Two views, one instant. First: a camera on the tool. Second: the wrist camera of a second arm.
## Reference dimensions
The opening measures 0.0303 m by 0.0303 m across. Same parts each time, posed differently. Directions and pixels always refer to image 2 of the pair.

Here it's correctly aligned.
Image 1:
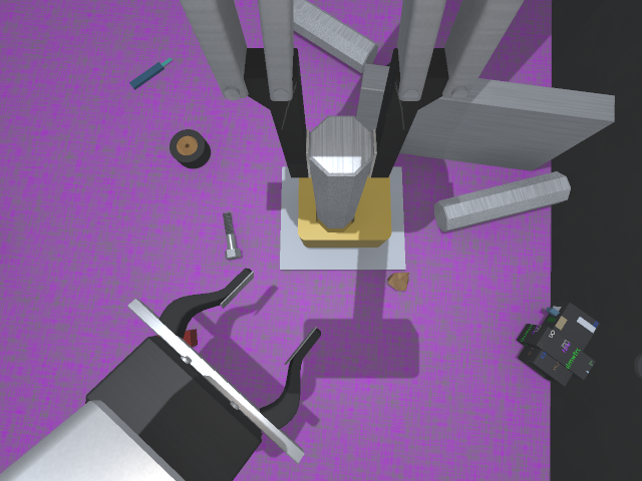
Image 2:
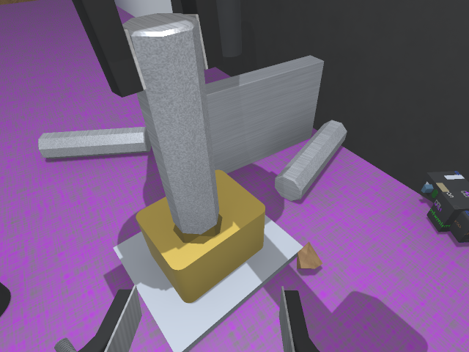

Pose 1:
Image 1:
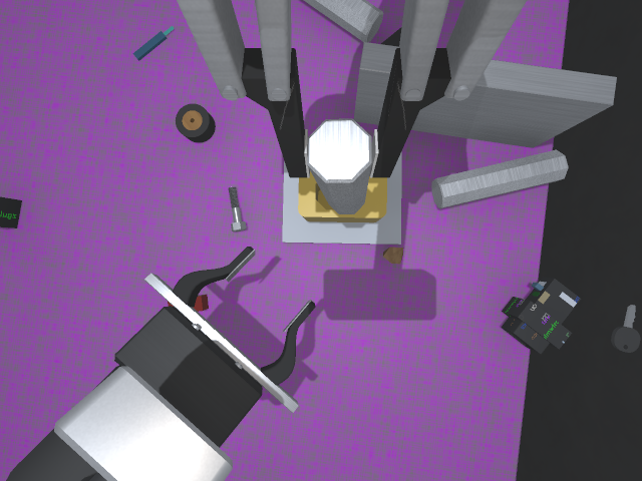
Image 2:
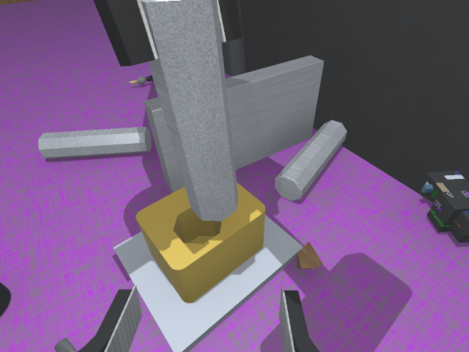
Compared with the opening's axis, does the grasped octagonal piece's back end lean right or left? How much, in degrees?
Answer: left, 3°
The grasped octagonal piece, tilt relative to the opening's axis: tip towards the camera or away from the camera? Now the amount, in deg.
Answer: away, 1°
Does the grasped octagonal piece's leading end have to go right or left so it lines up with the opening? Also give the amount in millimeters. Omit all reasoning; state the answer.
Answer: left, 12.6 mm

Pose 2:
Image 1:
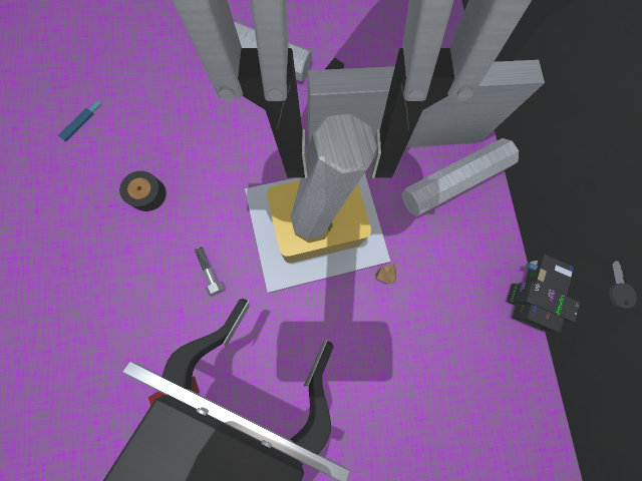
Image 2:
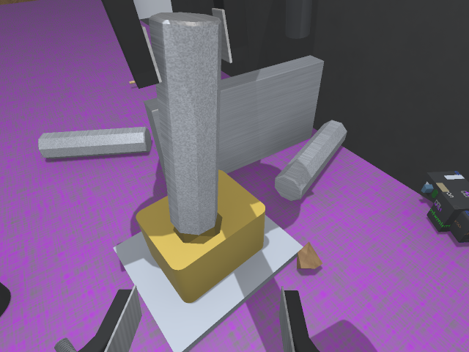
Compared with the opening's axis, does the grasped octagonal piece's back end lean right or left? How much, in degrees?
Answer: right, 7°
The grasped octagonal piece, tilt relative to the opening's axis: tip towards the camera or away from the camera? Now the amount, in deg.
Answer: towards, 5°
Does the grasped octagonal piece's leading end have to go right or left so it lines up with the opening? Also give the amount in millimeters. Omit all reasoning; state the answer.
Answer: right, 1.7 mm
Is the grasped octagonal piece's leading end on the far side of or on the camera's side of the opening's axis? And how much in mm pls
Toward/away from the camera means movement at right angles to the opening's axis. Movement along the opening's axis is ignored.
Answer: camera's side, 1.2 mm

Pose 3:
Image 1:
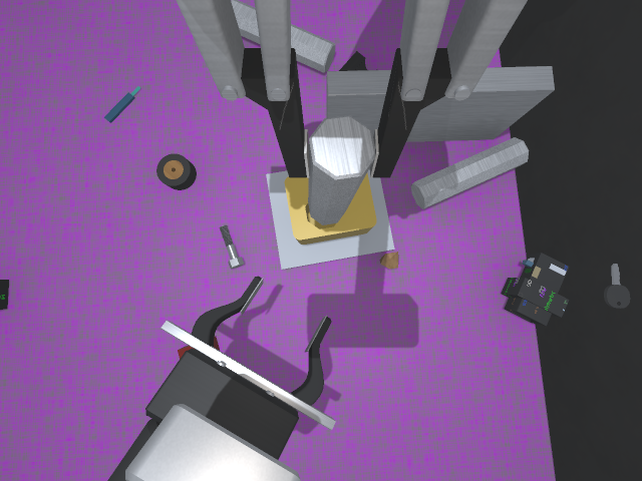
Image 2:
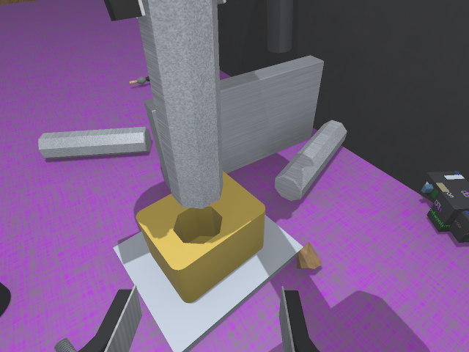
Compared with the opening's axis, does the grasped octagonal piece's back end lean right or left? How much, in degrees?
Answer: right, 3°
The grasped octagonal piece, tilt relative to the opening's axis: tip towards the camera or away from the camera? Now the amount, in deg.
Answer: towards, 2°
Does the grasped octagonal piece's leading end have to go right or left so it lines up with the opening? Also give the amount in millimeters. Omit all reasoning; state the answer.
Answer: left, 3.4 mm
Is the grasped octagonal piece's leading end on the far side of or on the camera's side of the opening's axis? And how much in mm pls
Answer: camera's side, 2.4 mm

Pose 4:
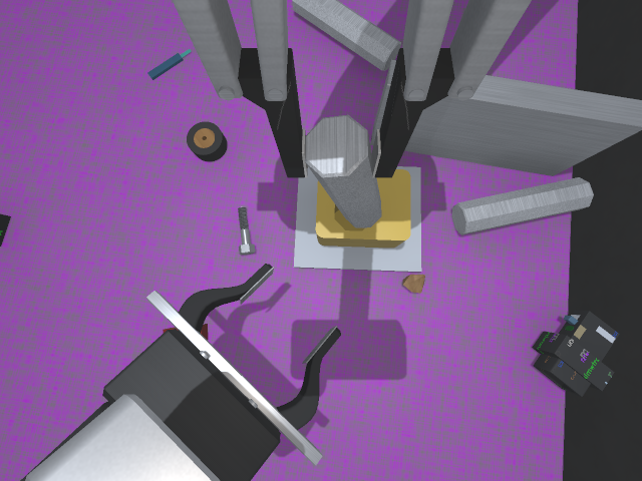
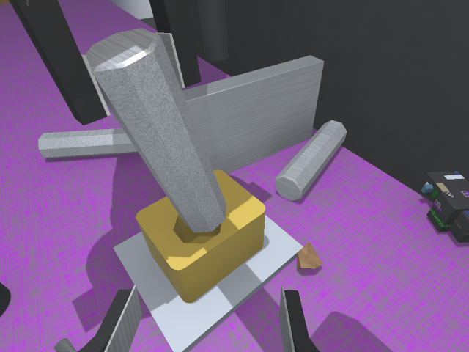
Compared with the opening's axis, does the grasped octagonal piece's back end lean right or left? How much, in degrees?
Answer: left, 11°
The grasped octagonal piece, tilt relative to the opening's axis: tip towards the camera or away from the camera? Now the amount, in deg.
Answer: away, 6°
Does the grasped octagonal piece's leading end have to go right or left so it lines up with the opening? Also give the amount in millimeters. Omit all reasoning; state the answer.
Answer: left, 5.9 mm
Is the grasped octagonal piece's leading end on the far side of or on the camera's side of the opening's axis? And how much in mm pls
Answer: far side, 2.9 mm
